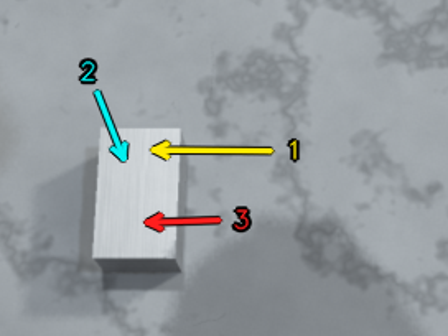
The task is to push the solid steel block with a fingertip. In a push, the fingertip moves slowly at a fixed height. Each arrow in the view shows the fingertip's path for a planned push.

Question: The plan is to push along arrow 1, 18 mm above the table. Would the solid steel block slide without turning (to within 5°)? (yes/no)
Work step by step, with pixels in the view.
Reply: The push goes from (270, 151) to (154, 150).
In the view, it goes mostly left.
The center of mass is at (141, 200). Projected to the push's height, it's at (139, 196).
The push's line passes above the center of mass.
Pushing left, above the center of mass, turns it counterclockwise.
Answer: no
